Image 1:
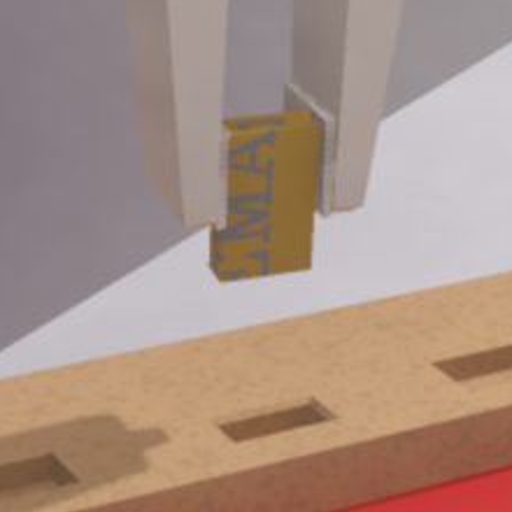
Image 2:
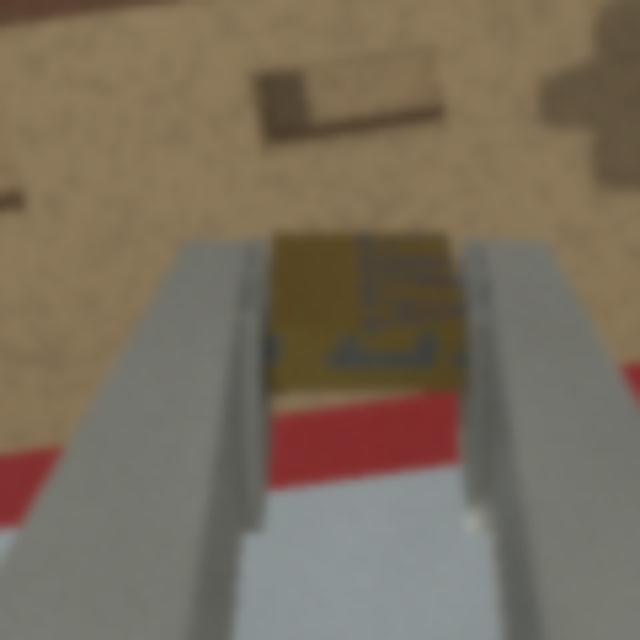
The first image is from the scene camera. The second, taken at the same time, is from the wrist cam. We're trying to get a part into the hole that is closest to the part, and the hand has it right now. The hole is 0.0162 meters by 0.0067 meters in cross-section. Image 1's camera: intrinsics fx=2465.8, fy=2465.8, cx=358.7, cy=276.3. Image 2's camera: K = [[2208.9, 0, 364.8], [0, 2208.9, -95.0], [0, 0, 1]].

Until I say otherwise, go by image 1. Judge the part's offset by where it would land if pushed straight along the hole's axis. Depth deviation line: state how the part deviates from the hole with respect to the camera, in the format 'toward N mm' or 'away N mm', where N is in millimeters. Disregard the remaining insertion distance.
away 5.6 mm
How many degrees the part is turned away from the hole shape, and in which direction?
9° clockwise
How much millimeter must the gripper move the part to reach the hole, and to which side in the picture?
2.9 mm to the right
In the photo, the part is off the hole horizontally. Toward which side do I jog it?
The right side
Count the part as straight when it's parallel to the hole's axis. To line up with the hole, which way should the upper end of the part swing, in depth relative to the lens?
Away from the lens
